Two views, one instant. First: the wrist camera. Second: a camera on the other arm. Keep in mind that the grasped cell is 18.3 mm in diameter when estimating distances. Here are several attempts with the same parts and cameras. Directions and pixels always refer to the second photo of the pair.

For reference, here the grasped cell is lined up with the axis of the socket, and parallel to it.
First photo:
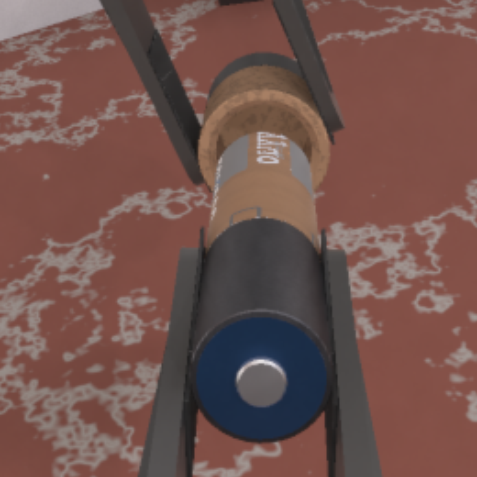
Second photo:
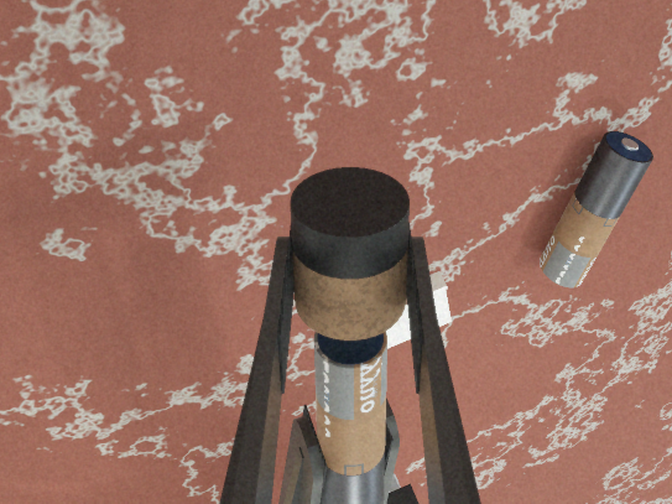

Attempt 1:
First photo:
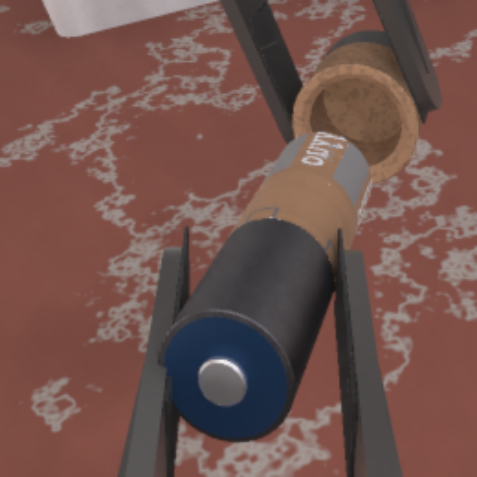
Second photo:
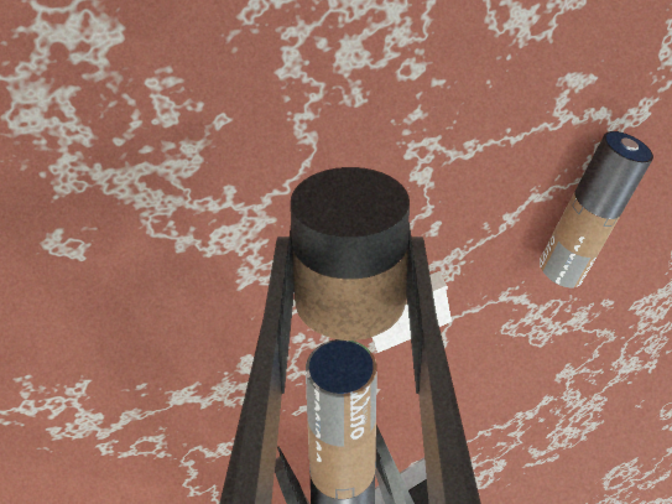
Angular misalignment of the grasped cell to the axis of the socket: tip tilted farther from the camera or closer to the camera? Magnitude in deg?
0°
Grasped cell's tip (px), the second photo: [341, 365]
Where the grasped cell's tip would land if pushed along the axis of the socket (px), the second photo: [340, 295]

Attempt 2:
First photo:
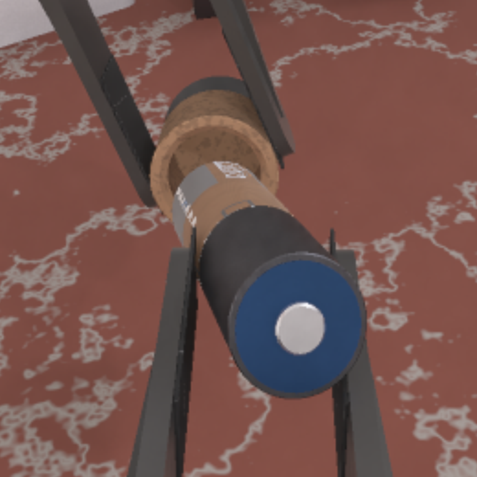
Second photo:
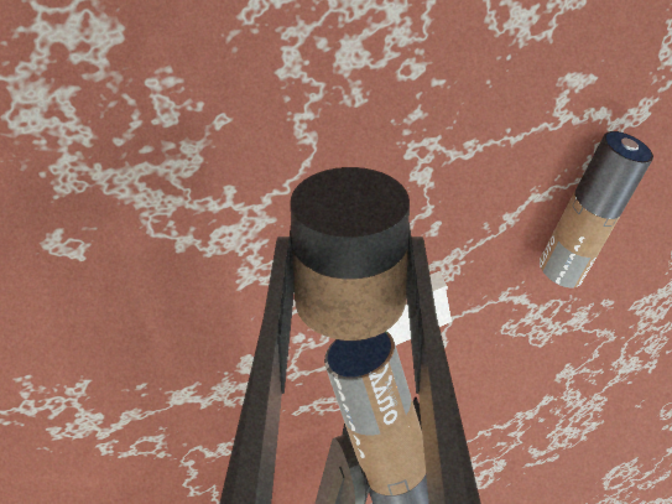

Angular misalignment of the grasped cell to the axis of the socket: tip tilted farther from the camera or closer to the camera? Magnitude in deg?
Farther, 6°
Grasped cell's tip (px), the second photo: [359, 350]
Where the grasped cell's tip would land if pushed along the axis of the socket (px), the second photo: [359, 298]

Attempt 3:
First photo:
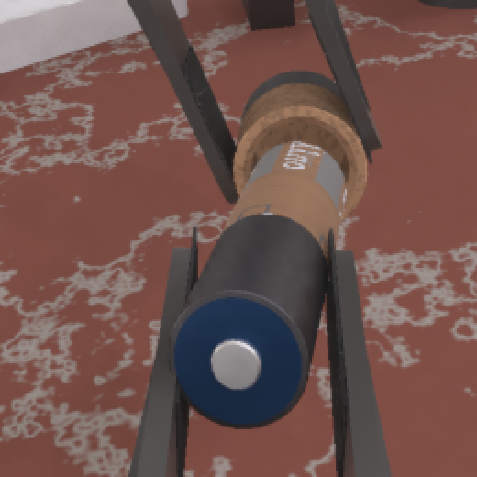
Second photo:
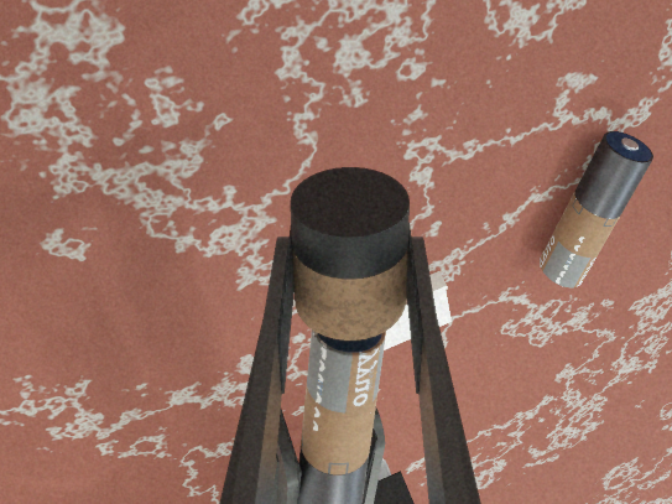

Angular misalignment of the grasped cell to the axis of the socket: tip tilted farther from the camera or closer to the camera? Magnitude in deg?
Farther, 4°
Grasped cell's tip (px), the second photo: [349, 326]
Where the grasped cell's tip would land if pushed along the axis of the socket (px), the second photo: [349, 298]

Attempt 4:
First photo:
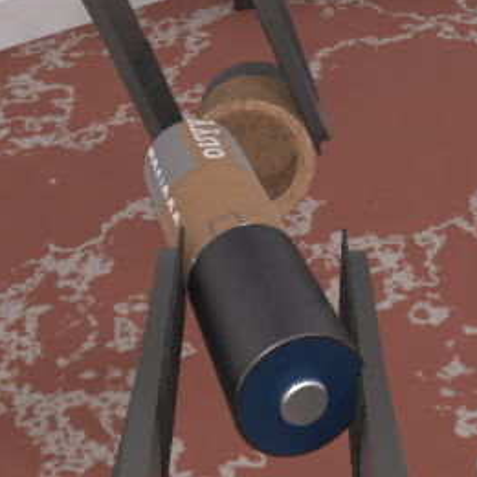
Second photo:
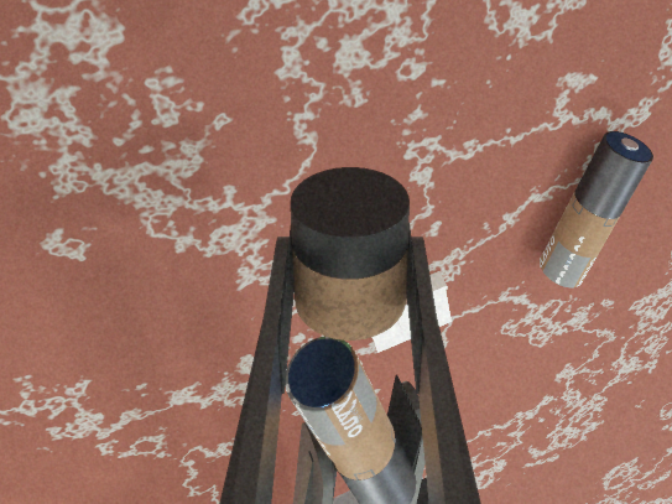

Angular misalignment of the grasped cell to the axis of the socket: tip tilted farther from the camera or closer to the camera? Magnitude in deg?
Closer, 13°
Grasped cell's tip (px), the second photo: [321, 371]
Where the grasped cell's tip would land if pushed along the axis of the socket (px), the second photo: [319, 326]
